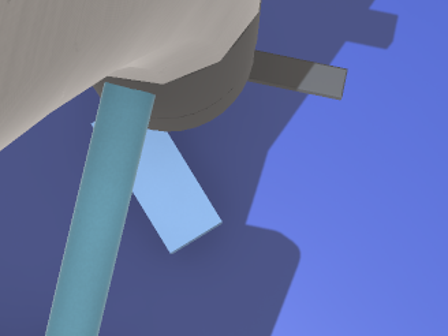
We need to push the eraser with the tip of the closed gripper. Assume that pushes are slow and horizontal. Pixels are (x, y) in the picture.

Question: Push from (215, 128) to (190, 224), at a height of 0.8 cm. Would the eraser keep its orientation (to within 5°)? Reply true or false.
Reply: false
